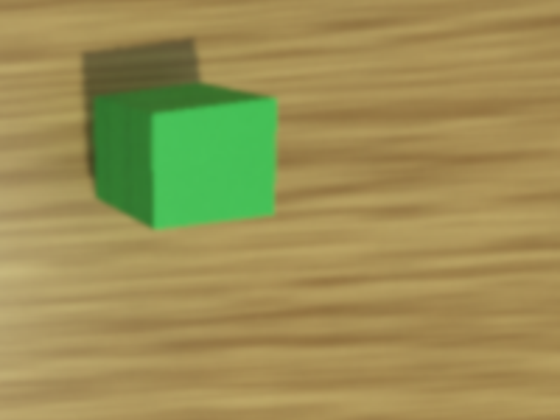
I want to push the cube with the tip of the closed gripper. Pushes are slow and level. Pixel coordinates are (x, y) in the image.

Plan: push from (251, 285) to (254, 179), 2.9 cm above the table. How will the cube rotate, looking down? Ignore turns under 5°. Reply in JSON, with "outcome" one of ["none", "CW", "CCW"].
{"outcome": "CCW"}
